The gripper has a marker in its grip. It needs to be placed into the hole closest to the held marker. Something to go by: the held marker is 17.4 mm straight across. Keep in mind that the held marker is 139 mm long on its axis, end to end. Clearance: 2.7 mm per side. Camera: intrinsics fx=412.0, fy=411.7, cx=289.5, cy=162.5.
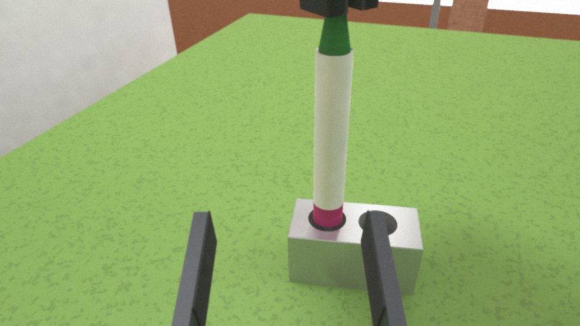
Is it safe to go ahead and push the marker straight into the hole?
Yes. It's lined up and straight, so slide it straight in.
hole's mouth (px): (327, 218)
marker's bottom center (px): (327, 218)
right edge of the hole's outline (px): (346, 219)
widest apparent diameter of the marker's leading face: 26 px
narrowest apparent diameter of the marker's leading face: 17 px
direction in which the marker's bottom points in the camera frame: [0.02, 0.82, 0.56]
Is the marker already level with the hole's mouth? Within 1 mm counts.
yes
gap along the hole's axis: 0 mm
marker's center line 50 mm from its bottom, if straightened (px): (330, 147)
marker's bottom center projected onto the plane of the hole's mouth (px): (327, 218)
